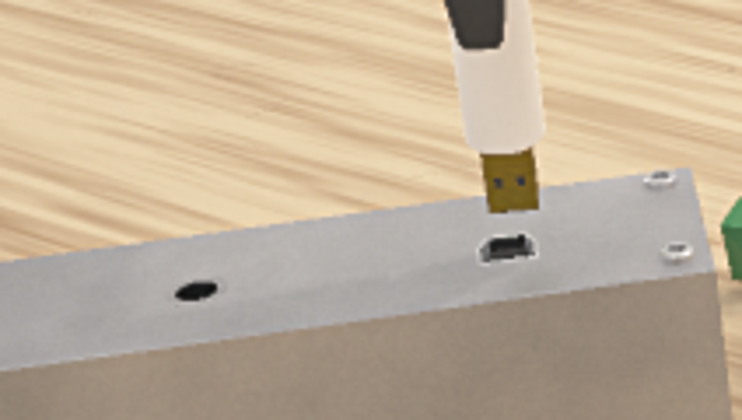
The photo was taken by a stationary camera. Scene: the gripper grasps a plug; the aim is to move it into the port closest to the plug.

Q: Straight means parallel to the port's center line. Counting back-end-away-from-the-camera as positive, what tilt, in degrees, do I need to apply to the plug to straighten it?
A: 6 degrees
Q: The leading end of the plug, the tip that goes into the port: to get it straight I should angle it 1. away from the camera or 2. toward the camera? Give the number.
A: 2
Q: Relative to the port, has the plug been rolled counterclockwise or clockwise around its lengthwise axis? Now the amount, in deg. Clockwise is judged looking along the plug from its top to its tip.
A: Unclear from this view: probably between 25° clockwise and 7° counterclockwise. A closer look or another angle would help.
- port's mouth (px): (507, 248)
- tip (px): (514, 200)
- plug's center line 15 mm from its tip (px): (503, 119)
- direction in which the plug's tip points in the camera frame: [0.07, 0.85, 0.52]
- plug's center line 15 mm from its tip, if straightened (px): (502, 114)
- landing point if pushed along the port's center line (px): (522, 251)
